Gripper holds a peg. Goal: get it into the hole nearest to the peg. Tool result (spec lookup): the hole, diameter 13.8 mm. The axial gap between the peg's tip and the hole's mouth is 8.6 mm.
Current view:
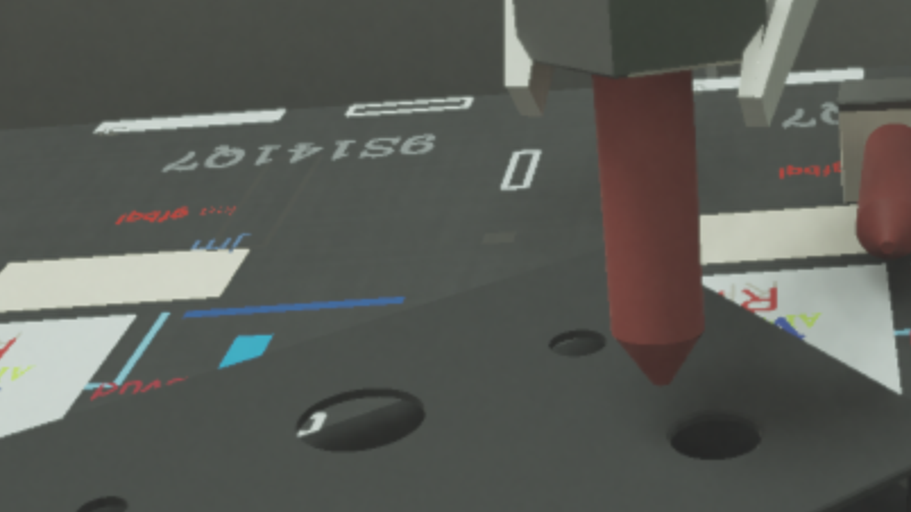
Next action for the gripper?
Tilt the peg's rear end 9° nearer to the camera, pivoting on its leading end. Move the peg 7.5 mm to the right and 1.2 mm nearer to the camera. Then slide it straight in.
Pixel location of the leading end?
[661, 382]
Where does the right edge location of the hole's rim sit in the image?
[761, 431]
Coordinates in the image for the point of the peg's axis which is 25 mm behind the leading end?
[651, 213]
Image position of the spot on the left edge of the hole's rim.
[669, 436]
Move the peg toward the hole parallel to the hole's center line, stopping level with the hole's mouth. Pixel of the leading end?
[665, 433]
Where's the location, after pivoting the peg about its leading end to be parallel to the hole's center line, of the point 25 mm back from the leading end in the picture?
[649, 222]
